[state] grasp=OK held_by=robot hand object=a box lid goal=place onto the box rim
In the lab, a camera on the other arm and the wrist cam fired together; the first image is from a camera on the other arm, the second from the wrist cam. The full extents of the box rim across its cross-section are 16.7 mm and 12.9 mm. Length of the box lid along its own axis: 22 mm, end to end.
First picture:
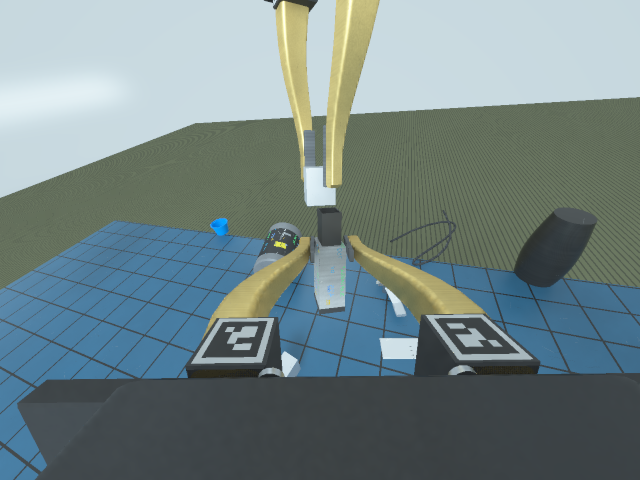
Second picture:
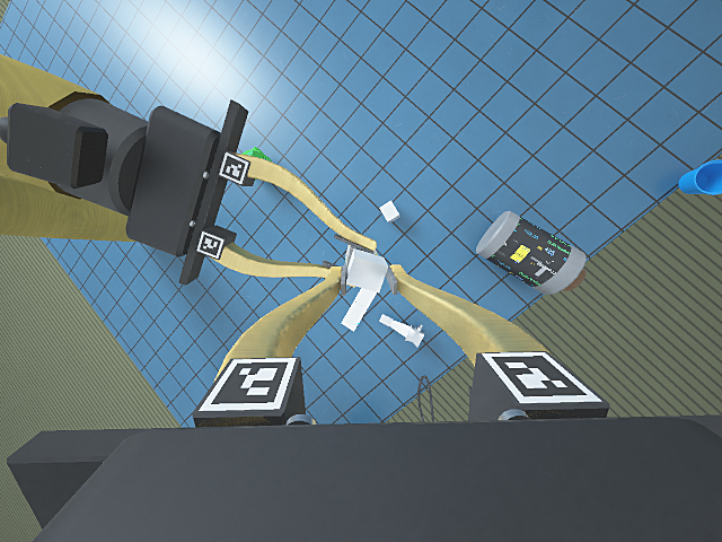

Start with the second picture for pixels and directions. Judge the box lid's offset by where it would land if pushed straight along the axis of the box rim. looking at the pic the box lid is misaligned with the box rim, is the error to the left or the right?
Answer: to the right

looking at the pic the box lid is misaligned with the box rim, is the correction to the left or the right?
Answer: to the left

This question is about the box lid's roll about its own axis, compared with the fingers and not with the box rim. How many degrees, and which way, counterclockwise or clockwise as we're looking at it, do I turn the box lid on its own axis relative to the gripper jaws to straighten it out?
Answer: 18 degrees counterclockwise

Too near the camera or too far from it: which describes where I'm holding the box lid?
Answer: Too near the camera.

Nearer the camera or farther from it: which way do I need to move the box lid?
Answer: Farther from it.

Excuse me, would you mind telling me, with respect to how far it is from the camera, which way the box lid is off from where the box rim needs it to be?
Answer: Too near the camera
